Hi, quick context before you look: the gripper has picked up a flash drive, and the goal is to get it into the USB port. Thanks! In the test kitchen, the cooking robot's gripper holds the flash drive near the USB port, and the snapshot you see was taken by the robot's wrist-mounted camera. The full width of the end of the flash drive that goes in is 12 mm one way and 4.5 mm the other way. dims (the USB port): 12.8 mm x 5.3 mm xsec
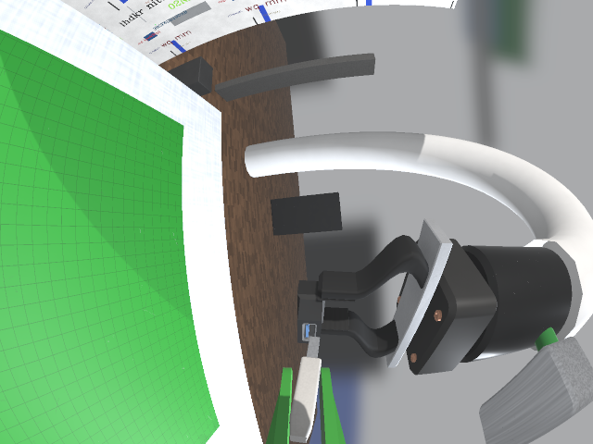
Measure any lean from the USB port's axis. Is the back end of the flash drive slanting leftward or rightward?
It slants leftward.
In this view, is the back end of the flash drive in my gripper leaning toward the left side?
Yes
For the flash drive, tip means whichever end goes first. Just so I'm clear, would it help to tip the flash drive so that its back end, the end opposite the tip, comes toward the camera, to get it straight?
No
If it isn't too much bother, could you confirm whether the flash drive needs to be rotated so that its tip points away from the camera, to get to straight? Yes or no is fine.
No
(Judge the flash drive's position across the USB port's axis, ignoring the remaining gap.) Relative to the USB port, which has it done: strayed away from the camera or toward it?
away
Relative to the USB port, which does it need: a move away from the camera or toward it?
toward
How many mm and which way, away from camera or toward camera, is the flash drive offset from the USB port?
3.4 mm away from the camera.
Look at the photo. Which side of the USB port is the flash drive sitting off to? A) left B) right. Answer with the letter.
B
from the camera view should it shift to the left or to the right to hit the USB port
to the left
